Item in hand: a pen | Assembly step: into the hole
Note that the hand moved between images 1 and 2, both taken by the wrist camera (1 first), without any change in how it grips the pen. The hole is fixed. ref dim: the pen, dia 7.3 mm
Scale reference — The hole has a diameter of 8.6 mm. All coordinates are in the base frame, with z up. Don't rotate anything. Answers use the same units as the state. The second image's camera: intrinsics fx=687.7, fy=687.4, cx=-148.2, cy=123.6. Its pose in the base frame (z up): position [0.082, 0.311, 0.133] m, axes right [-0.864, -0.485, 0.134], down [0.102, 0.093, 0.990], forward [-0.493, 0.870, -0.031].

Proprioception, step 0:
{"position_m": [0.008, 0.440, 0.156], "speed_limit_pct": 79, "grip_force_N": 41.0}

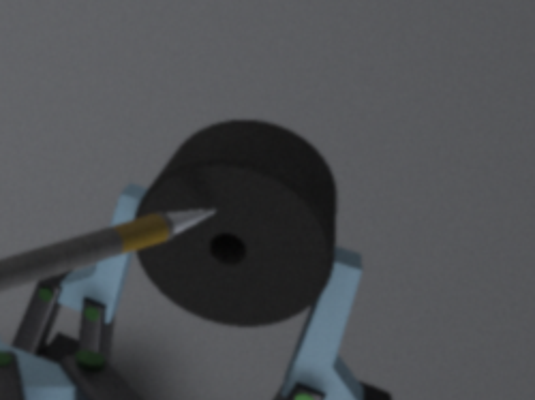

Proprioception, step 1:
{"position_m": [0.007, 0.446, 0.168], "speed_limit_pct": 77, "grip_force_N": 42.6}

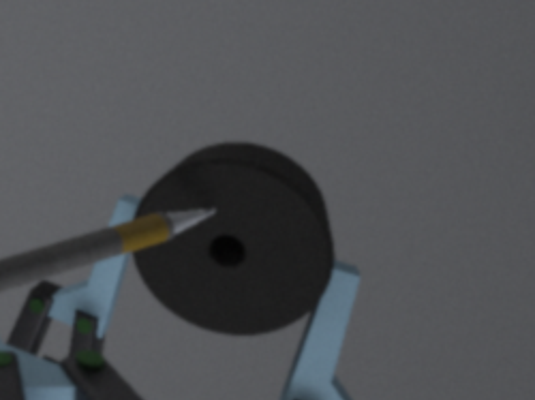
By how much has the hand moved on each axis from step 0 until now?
[-0.001, 0.006, 0.012]
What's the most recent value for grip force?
42.6 N
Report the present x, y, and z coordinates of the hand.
[0.007, 0.446, 0.168]
